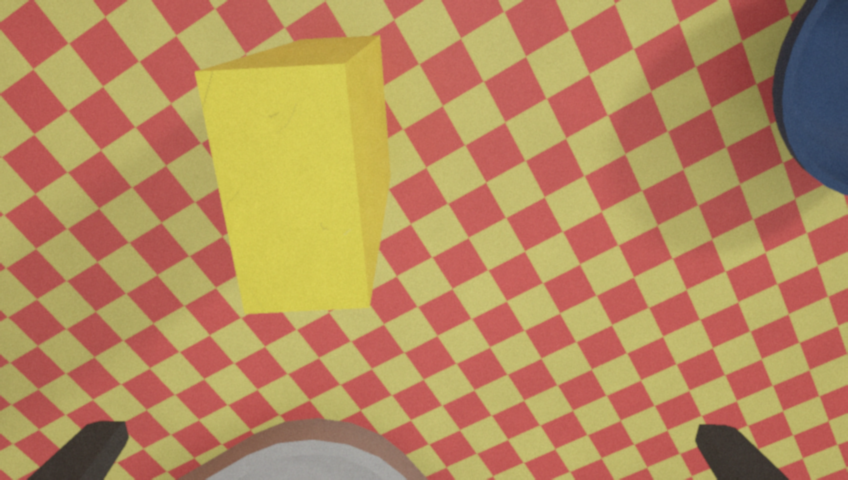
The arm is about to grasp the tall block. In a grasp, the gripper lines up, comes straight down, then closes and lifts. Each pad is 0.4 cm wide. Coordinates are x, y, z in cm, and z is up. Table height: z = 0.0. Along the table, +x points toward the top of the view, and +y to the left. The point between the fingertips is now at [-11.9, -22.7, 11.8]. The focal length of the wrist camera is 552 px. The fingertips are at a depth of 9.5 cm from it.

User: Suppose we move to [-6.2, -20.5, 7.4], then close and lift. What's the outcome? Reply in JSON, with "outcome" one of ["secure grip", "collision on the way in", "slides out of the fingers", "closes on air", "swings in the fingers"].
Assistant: {"outcome": "secure grip"}

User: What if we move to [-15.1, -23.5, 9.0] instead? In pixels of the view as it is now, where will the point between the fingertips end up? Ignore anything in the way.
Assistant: [448, 448]

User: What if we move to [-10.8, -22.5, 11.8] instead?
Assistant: [402, 377]
